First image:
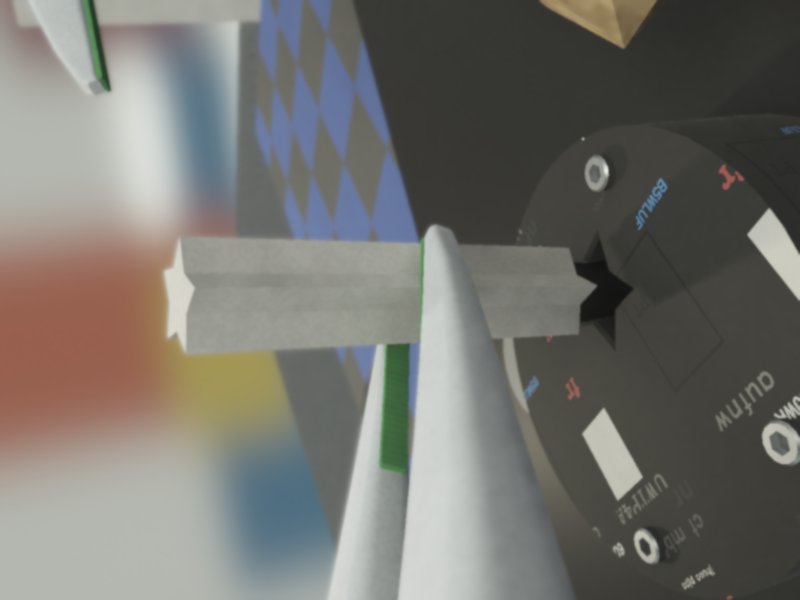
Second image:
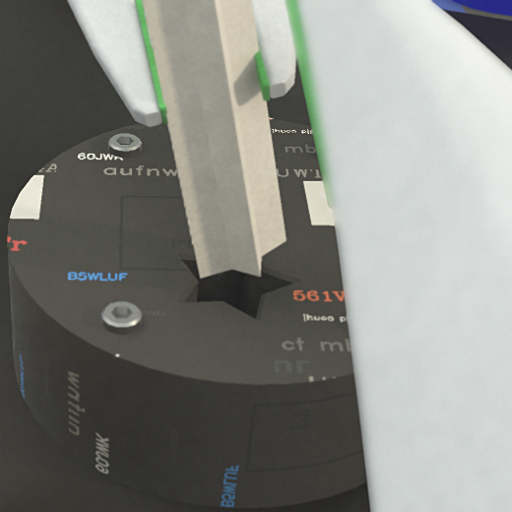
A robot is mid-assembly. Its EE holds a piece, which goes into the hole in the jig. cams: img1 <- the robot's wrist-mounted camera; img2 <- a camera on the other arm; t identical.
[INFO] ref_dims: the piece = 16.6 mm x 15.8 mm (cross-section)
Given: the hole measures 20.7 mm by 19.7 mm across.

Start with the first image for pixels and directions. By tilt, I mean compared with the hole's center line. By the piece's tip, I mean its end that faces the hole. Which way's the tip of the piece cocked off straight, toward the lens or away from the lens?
Away

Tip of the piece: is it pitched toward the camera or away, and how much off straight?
Away, 11.0°

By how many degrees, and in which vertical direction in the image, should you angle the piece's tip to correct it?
6.9° up

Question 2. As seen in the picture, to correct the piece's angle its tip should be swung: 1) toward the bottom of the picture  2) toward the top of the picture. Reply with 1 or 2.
2

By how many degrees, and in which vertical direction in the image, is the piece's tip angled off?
6.9° down

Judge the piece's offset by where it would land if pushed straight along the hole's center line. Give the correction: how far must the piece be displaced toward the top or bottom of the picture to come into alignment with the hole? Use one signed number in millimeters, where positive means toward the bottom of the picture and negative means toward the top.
+0.8 mm

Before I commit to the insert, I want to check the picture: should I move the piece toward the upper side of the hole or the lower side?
Move it toward the lower side in the picture.

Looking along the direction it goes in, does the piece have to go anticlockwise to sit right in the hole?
No

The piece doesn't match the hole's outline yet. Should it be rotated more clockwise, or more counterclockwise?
It should be rotated more clockwise.
